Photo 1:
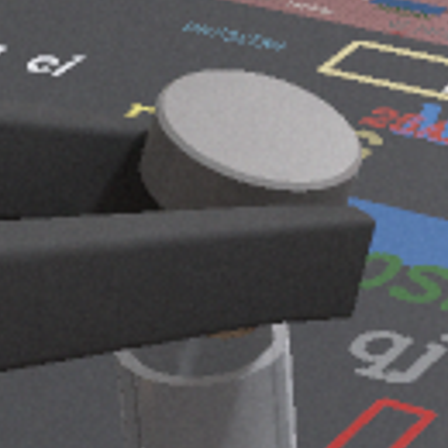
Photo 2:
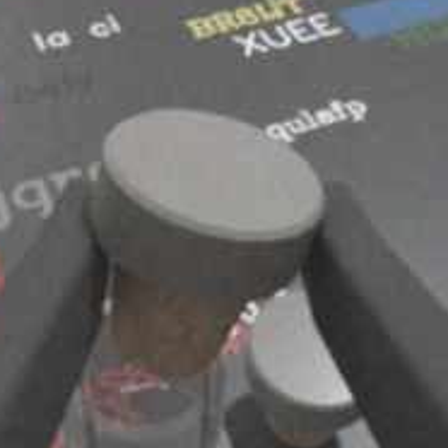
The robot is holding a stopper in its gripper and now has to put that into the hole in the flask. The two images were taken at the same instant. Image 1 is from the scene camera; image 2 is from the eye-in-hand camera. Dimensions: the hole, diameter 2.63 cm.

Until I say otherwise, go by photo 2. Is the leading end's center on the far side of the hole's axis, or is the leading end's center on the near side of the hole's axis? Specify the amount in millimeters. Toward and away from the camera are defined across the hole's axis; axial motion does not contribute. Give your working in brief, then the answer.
Photo 2: leading end at [163, 336], hole at [144, 360]
Photo 1: leading end at [206, 304], hole at [201, 338]
Let g be the gap along the axis, d the offset away from photo 2's camera, and s the offset to the right in photo 2
s ≈ 3.8 mm
In photo 2 it looks 3.9 mm out along the axis: 0.52 g + 0.85 d - 0.02 s = 3.9
In photo 1 it looks 5.9 mm out along the axis: 0.86 g + 0.29 d - 0.42 s = 5.9
Solving: g = 9.0 mm, d = -0.8 mm
Answer: near side, 0.8 mm
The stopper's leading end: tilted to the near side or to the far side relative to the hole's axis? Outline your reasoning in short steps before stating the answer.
Leading end at [163, 336]
30 mm back along its center line: [204, 202]
If it were straight, that would be at [161, 227]
The difference has a component of 30.4 px to the far side
At about 4.75 px/mm, that's 30.4 / 4.75 = 6.4 mm
Its tail end leans asin(6.4 / 30) = 12° that way, so its leading end points to the near side
Answer: near side
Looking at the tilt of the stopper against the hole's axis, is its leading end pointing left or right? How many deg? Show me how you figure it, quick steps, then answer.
Leading end at [163, 336]
30 mm back along its center line: [204, 202]
If it were straight, that would be at [161, 227]
The difference has a component of 45.9 px right
At about 6.29 px/mm, that's 45.9 / 6.29 = 7.3 mm
Its tail end leans asin(7.3 / 30) = 14° that way, so its leading end points left
Answer: left, 14°
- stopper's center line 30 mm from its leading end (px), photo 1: [249, 162]
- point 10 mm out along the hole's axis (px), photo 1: [196, 290]
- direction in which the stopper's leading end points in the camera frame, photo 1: [-0.24, 0.74, 0.63]
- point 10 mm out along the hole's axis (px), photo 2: [142, 330]
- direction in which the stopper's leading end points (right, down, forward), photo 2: [-0.23, 0.84, 0.48]
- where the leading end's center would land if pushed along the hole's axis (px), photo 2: [164, 362]
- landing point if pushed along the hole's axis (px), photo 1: [210, 347]
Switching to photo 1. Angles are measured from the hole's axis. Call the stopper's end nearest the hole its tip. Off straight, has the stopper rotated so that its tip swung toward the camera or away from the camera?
Away from the camera
